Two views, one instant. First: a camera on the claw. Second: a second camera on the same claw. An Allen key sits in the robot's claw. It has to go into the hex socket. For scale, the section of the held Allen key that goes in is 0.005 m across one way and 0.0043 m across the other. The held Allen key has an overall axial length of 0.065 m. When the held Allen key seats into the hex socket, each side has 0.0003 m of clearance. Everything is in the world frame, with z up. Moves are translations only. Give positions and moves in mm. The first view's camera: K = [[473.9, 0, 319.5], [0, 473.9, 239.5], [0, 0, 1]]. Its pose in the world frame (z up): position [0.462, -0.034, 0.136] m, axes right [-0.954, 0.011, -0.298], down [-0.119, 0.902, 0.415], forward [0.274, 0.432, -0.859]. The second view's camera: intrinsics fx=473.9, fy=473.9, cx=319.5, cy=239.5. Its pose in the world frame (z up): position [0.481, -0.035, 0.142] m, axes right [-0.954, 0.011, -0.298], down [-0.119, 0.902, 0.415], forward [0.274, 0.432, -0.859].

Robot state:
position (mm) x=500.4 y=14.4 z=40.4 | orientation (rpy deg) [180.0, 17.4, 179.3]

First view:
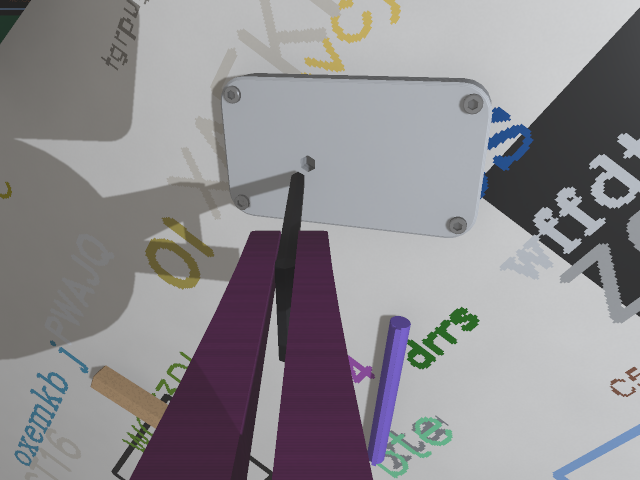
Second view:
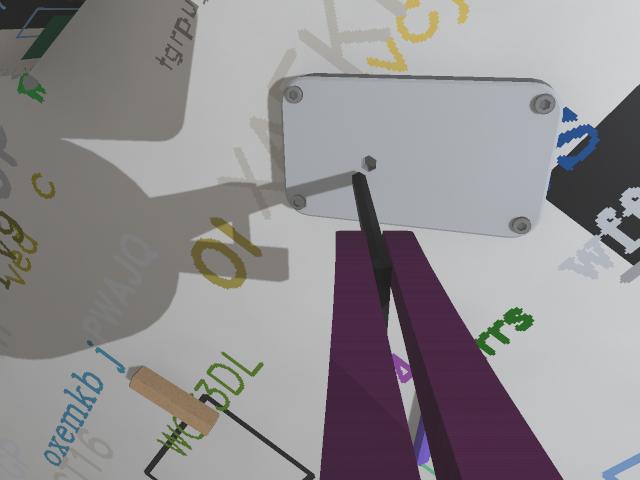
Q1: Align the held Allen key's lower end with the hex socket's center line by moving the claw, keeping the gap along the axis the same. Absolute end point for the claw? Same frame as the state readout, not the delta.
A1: x=497.6 y=9.8 z=40.4
